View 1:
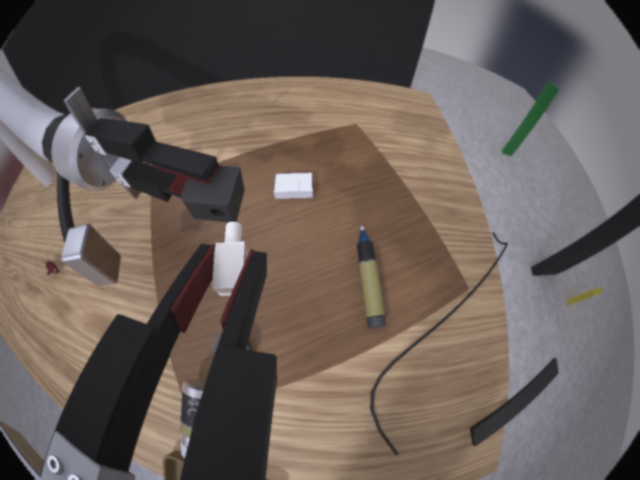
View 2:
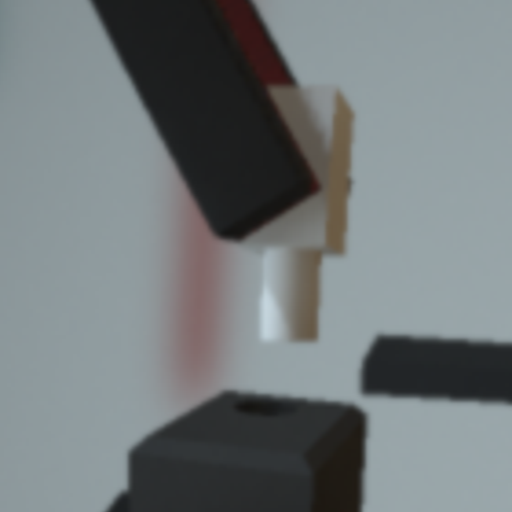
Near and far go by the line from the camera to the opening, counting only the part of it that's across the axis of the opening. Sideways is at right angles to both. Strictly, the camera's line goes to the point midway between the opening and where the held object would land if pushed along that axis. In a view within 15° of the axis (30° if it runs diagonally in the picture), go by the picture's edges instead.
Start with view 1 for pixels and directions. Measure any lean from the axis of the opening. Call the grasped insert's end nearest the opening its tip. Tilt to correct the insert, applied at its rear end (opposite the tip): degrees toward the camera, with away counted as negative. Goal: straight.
-7°
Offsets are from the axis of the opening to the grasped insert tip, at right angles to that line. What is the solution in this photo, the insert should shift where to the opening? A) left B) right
A
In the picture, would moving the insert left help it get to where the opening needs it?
Yes
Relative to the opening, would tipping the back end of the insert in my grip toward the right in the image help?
No
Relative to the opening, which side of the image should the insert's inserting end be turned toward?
Right
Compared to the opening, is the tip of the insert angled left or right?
Left.
